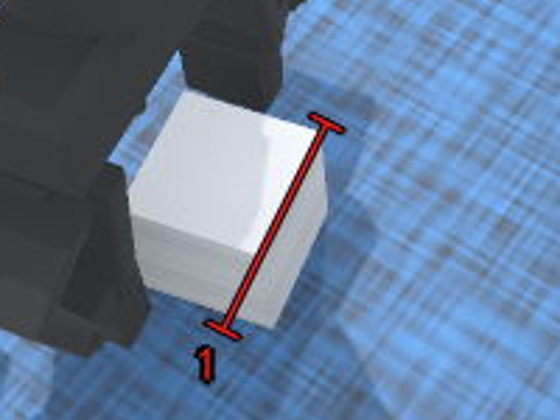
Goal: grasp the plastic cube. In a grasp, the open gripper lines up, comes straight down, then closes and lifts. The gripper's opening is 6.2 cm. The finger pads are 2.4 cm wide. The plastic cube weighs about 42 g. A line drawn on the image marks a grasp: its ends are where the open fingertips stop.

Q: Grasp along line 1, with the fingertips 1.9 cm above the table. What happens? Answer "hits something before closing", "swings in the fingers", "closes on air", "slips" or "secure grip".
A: secure grip
